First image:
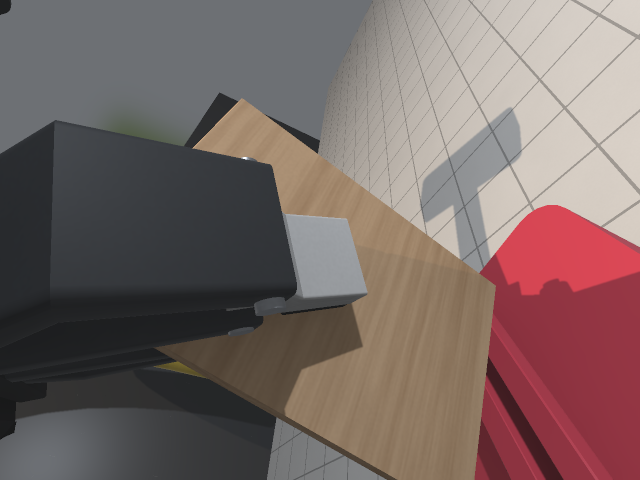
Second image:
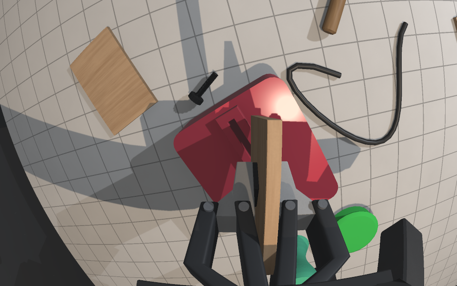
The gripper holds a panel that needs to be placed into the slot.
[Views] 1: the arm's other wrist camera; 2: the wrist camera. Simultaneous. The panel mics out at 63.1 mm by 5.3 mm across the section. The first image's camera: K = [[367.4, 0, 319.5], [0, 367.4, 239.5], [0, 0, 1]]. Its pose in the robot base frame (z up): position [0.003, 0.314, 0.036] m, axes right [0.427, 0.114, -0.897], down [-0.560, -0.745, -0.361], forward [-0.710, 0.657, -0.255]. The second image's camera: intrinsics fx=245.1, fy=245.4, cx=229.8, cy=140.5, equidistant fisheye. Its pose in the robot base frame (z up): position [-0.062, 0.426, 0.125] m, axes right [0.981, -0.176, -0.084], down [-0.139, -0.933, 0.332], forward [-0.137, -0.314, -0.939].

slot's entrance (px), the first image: [500, 394]
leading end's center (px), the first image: [477, 382]
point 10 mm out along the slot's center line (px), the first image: [471, 385]
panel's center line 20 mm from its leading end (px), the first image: [421, 344]
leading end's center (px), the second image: [254, 158]
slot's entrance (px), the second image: [252, 154]
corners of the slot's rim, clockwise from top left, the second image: [227, 122], [234, 118], [275, 184], [269, 187]
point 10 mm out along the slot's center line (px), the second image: [252, 160]
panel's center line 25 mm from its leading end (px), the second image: [257, 165]
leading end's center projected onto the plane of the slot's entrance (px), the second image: [254, 153]
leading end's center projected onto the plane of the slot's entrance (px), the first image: [503, 390]

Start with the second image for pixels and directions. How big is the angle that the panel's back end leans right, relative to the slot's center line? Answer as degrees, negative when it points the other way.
+4

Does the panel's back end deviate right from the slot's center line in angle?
yes

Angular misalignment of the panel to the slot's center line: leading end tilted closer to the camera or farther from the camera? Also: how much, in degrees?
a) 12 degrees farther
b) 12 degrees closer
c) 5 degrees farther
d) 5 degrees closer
a

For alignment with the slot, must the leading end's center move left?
yes

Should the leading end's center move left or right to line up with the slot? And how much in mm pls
1.2 mm left

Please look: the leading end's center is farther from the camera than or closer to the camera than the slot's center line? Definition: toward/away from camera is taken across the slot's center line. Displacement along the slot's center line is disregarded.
closer

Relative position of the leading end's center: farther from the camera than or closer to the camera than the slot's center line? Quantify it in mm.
0.9 mm closer

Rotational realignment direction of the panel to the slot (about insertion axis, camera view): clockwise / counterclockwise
counterclockwise
